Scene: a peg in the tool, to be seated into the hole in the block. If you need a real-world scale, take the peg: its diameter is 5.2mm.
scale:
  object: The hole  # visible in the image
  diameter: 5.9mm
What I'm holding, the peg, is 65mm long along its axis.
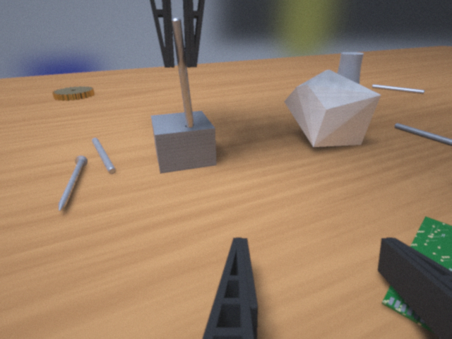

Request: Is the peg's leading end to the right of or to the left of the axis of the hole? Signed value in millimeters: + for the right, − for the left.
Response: +0.8
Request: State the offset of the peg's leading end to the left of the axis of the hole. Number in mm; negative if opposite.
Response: -0.8
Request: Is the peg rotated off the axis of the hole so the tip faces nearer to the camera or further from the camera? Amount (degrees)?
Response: further, 9°
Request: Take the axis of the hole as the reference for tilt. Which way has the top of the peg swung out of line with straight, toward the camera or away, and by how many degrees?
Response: Toward the camera, 9°
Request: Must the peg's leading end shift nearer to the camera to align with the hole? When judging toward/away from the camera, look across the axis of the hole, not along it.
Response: no
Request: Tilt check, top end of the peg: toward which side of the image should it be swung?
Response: Right
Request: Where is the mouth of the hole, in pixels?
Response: [189, 125]
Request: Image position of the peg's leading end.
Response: [190, 126]
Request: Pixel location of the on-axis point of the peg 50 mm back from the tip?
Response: [179, 48]
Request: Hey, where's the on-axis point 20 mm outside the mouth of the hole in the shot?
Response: [186, 96]
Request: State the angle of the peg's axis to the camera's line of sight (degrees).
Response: 62°
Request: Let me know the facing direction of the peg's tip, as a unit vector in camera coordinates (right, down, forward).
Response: [0.04, 0.80, 0.60]
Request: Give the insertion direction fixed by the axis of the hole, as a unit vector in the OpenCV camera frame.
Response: [0.01, 0.89, 0.46]
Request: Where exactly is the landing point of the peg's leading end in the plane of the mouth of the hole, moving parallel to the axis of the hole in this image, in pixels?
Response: [190, 128]
